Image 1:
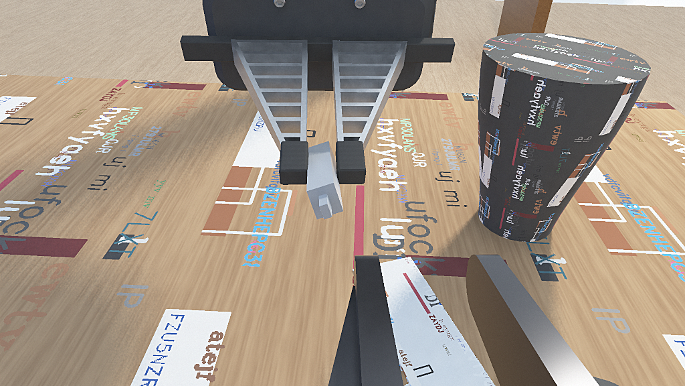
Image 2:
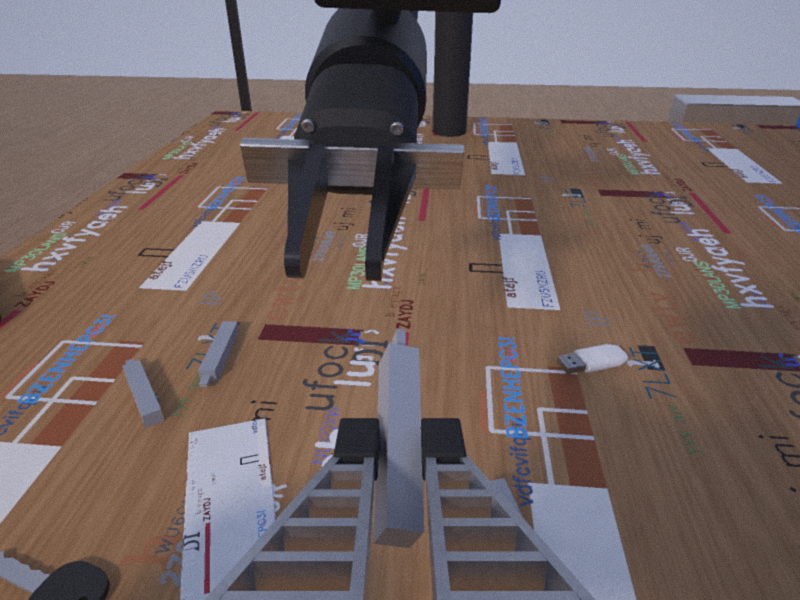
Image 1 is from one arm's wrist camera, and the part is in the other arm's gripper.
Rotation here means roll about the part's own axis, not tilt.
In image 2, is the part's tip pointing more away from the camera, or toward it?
away
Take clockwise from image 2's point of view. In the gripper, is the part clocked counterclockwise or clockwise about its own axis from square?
clockwise
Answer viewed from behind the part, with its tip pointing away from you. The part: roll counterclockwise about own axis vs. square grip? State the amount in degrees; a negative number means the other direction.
-18
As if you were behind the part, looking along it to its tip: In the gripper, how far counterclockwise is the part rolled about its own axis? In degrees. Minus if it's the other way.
-18
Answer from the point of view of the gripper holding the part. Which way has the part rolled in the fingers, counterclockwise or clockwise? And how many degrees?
clockwise, 18°
